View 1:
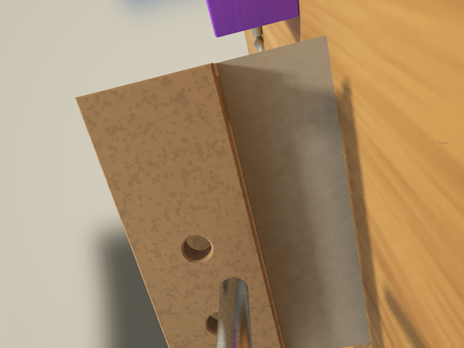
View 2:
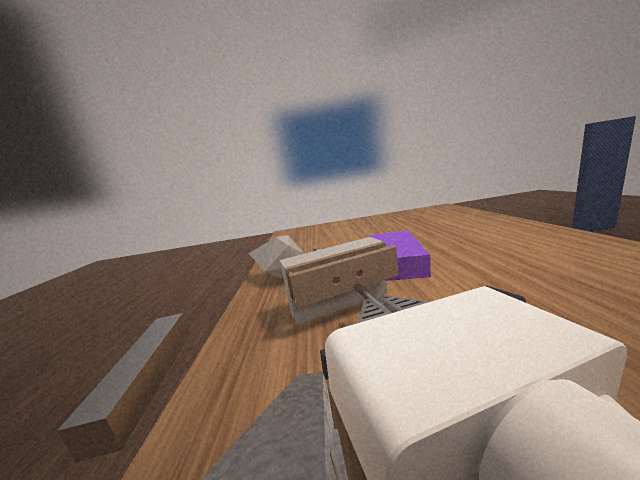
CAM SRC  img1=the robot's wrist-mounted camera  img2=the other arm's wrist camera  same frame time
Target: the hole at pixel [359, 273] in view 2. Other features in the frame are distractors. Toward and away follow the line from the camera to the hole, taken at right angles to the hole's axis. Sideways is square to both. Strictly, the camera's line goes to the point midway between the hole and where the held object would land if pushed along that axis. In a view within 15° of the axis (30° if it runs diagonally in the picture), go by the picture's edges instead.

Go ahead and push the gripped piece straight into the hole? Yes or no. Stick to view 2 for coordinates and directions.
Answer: No. Shift the gripped piece 0.011 m toward the top of the picture. Then push it straight in.
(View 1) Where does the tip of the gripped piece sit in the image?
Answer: (233, 289)
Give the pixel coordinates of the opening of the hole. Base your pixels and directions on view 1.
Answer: (197, 249)
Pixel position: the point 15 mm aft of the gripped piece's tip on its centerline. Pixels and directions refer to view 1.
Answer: (234, 342)
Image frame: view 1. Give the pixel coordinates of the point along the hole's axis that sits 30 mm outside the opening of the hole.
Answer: (178, 345)
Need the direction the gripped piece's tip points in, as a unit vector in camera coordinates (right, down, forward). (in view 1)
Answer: [0.00, -0.35, 0.94]
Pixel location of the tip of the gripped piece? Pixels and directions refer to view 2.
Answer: (357, 286)
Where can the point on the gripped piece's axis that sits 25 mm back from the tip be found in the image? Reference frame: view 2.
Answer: (371, 299)
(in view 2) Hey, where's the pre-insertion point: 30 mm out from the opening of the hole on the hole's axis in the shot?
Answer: (378, 286)
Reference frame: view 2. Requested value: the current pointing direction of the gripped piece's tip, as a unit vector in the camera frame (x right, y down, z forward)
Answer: [-0.29, -0.21, 0.93]
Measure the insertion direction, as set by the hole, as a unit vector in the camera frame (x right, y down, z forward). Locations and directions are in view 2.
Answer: [-0.33, -0.20, 0.92]
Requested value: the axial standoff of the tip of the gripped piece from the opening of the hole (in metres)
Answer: 0.008 m
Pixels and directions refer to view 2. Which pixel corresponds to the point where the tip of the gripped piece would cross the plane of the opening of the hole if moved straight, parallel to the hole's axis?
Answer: (353, 283)
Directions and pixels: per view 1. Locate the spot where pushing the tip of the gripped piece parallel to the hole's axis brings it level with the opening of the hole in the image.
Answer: (233, 269)
